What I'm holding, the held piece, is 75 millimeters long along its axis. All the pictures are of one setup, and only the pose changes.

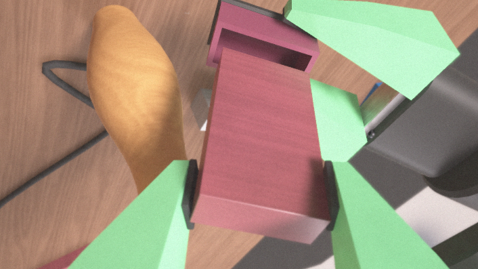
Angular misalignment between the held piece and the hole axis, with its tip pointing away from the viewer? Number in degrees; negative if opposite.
0
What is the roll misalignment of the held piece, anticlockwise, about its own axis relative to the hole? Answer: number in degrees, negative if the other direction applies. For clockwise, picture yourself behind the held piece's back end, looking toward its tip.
0
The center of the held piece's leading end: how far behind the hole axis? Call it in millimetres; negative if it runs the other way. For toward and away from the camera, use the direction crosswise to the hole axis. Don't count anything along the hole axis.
0.2
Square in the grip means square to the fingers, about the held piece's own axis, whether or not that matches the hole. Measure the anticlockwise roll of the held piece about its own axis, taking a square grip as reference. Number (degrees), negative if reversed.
-19
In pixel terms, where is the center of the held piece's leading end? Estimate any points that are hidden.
[261, 73]
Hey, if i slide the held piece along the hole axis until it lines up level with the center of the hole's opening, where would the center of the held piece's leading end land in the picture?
[261, 59]
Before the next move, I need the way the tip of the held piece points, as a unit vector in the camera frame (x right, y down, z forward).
[0.01, -0.71, 0.70]

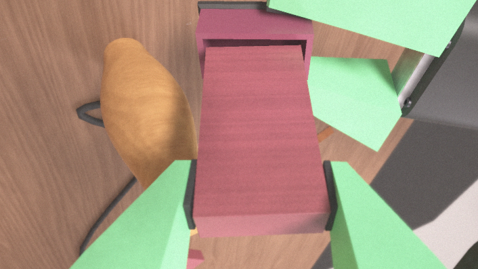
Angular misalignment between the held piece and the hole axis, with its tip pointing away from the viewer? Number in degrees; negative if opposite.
-3
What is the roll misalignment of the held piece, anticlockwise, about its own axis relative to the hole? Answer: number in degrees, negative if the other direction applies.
0
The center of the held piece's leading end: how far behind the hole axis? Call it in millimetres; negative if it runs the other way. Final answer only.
-0.2
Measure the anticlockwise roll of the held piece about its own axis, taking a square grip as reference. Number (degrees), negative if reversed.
0
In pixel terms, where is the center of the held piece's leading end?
[253, 59]
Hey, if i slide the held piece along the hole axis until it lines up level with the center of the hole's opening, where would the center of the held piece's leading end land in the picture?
[253, 57]
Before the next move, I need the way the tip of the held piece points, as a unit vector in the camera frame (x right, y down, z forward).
[-0.04, -0.79, 0.61]

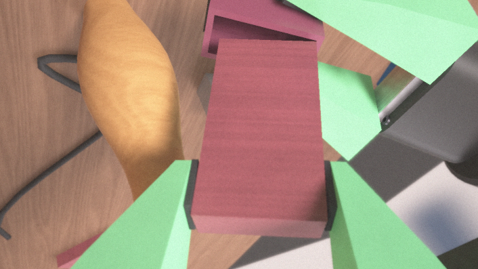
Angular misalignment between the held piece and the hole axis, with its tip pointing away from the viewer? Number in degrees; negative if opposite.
-6
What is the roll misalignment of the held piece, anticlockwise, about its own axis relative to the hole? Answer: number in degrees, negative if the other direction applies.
15
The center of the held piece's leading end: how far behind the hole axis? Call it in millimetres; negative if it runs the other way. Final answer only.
0.8
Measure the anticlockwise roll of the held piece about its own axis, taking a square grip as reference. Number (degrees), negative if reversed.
0
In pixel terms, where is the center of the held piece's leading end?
[267, 53]
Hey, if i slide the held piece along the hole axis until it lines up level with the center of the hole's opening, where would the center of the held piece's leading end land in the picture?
[267, 48]
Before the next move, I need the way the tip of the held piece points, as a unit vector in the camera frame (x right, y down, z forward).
[0.05, -0.83, 0.55]

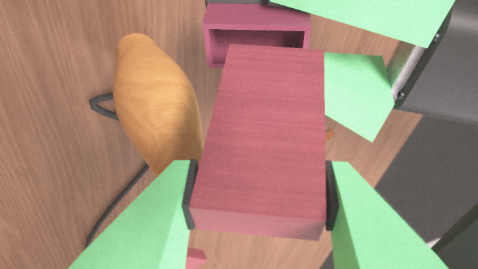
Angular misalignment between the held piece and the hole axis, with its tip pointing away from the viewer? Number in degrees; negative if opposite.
-5
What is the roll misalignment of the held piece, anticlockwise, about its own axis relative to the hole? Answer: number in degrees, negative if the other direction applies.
0
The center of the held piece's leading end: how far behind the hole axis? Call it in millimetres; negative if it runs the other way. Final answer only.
-4.1
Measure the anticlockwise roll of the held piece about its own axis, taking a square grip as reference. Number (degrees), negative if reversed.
0
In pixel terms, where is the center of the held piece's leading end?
[275, 60]
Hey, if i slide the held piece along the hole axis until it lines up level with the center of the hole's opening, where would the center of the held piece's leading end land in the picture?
[276, 40]
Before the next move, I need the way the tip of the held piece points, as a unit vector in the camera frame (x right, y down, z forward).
[0.10, -0.79, 0.60]

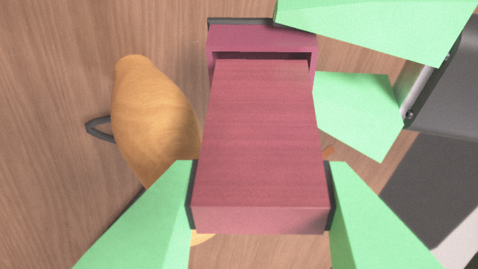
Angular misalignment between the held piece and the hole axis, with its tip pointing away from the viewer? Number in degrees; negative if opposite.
0
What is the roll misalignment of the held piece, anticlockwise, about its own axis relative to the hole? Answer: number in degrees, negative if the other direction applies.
0
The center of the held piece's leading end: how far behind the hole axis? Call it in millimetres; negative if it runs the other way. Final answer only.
0.0
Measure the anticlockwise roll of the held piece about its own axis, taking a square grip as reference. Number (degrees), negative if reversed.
0
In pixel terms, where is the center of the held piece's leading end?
[261, 73]
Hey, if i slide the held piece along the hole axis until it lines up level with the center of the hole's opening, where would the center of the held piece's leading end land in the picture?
[261, 70]
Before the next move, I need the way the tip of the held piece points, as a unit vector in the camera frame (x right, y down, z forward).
[0.01, -0.71, 0.70]

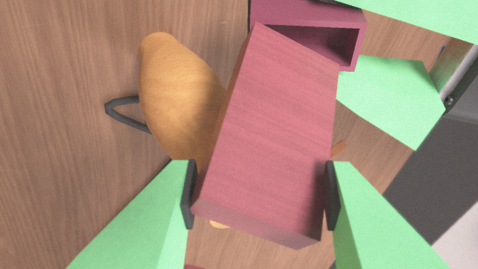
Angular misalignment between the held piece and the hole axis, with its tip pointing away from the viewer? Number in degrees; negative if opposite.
-10
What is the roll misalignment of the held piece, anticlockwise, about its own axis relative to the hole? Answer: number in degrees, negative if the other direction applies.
-24
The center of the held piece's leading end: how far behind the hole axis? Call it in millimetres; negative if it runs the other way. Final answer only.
-1.5
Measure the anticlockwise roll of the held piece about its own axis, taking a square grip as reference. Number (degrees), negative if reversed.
-25
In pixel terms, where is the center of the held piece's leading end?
[290, 54]
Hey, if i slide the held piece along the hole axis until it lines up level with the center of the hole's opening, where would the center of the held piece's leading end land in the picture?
[289, 45]
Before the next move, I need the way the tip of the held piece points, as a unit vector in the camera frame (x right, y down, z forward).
[0.20, -0.82, 0.54]
